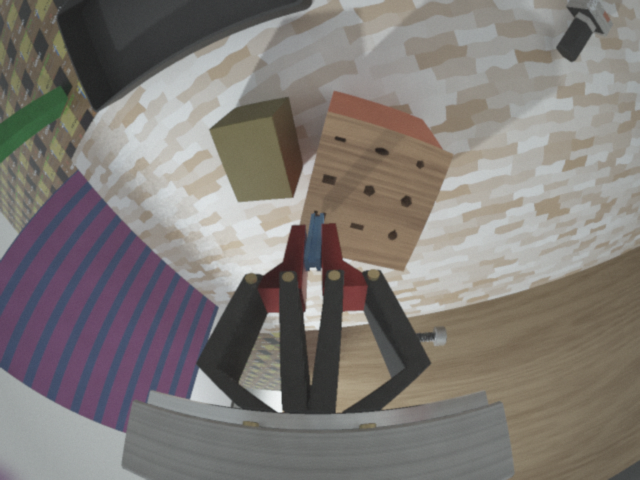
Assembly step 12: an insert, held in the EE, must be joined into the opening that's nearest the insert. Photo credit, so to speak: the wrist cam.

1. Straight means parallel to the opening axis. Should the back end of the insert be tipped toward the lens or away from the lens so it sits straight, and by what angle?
Toward the lens, 4°
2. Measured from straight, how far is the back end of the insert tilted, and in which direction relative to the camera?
4°, away from the camera
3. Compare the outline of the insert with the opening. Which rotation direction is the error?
Counterclockwise
